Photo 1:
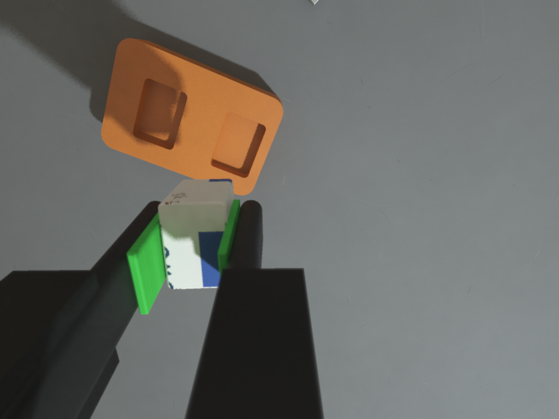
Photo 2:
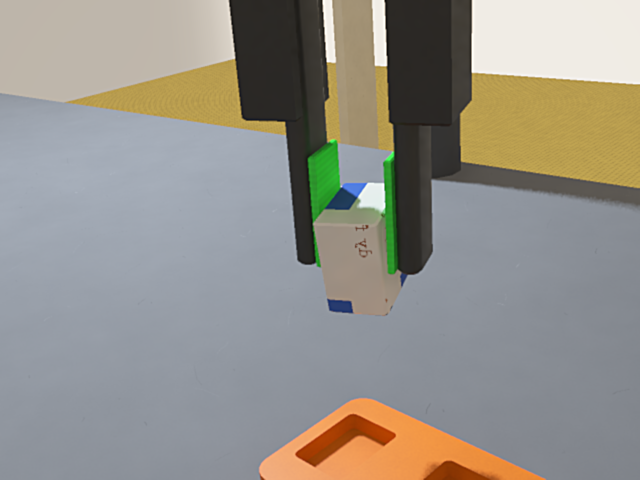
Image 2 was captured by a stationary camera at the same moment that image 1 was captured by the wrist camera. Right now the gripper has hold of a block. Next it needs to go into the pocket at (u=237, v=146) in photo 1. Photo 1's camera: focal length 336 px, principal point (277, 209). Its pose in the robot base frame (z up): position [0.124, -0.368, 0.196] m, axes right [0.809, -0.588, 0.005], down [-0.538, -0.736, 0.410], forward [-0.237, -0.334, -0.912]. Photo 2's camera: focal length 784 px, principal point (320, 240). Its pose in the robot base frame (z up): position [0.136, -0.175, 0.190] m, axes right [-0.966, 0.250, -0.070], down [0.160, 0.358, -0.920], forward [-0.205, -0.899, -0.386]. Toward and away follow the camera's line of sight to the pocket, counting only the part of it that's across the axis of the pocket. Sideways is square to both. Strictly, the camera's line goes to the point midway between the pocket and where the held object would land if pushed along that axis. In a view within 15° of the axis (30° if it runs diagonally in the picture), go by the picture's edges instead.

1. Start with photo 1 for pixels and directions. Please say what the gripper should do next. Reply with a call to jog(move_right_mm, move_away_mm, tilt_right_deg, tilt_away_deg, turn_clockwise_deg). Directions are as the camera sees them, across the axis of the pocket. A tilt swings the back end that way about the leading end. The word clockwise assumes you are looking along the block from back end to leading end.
jog(-0.5, -16.6, 0, 7, 23)
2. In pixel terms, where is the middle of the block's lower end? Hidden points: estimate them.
(209, 214)
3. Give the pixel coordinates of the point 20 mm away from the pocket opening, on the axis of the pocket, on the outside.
(233, 156)
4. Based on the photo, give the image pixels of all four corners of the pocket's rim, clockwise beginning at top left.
(227, 110), (267, 126), (246, 179), (209, 164)
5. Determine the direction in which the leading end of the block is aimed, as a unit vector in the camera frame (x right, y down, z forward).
[-0.05, -0.31, 0.95]
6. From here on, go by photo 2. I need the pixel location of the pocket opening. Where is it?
(346, 444)
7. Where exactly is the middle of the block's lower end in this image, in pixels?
(371, 290)
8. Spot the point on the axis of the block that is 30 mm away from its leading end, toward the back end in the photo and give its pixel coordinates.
(359, 209)
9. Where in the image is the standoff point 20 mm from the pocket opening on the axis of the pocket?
(342, 395)
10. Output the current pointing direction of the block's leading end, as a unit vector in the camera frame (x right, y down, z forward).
[0.15, 0.87, 0.46]
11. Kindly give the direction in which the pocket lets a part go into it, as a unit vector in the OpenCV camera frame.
[0.07, 0.92, 0.39]
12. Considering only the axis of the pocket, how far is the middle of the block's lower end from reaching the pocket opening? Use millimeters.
53 mm
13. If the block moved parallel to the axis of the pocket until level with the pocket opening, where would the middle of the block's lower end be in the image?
(377, 422)
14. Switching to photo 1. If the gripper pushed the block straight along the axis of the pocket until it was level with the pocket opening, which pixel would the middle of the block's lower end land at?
(226, 173)
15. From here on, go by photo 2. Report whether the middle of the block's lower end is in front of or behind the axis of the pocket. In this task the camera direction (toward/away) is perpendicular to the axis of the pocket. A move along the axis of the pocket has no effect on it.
behind
